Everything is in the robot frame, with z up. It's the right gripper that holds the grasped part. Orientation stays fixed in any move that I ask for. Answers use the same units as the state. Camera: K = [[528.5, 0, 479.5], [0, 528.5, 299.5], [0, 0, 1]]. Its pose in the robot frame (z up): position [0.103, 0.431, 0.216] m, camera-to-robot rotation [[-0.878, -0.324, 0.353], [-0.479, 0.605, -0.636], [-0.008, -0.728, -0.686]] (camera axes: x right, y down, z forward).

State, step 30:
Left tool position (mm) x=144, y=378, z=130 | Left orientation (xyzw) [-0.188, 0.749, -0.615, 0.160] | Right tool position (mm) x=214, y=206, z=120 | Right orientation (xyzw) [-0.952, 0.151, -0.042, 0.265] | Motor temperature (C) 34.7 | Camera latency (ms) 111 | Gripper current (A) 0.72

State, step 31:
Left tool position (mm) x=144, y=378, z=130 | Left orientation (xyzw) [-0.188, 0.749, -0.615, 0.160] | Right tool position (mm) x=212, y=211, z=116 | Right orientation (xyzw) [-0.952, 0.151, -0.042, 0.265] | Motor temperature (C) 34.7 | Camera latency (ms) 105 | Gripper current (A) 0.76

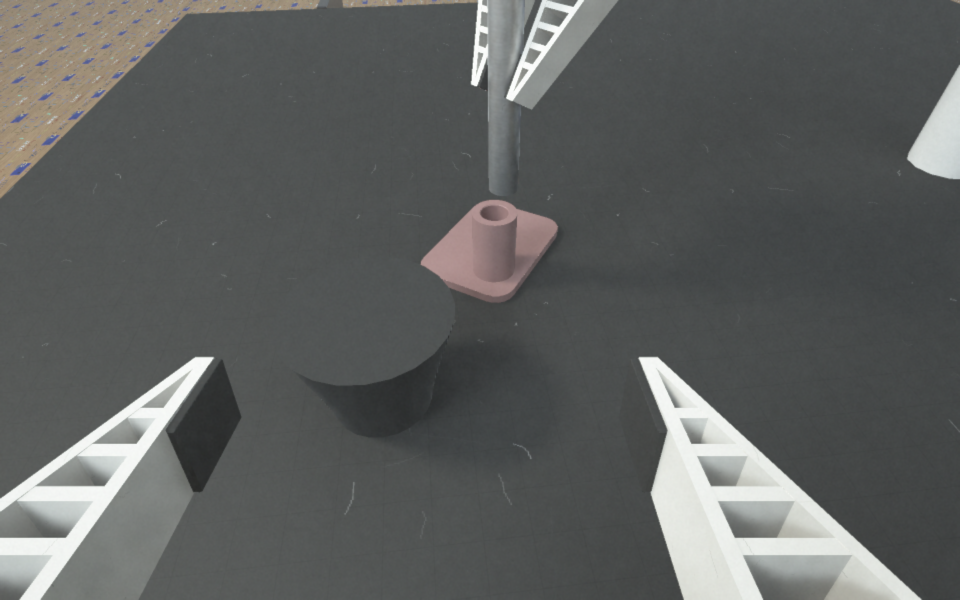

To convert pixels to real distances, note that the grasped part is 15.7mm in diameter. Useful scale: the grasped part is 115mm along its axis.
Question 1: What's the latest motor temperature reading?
34.7 C

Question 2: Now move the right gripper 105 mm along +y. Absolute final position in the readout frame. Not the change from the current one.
x=212, y=316, z=116
